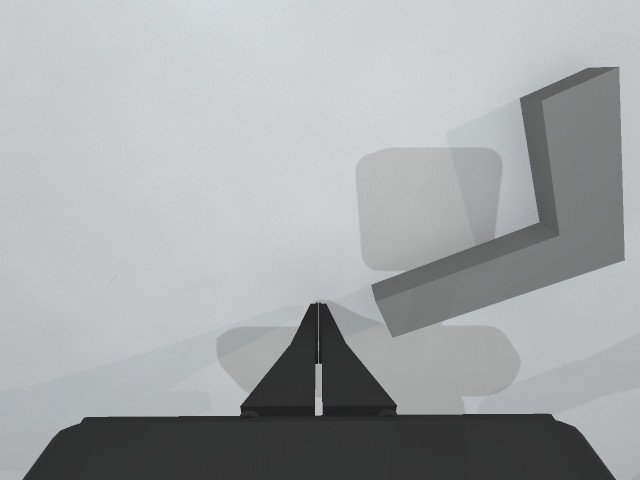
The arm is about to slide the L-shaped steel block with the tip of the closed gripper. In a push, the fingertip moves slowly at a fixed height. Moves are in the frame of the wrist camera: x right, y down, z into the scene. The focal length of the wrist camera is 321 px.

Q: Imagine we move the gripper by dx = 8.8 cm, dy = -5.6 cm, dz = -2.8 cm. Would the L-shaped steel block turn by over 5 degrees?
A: Yes

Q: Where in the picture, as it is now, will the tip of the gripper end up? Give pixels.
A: (577, 159)

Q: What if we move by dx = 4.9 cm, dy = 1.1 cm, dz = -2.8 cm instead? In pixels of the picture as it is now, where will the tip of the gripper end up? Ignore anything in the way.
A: (462, 357)

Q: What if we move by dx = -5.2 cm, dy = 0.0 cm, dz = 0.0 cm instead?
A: (196, 307)
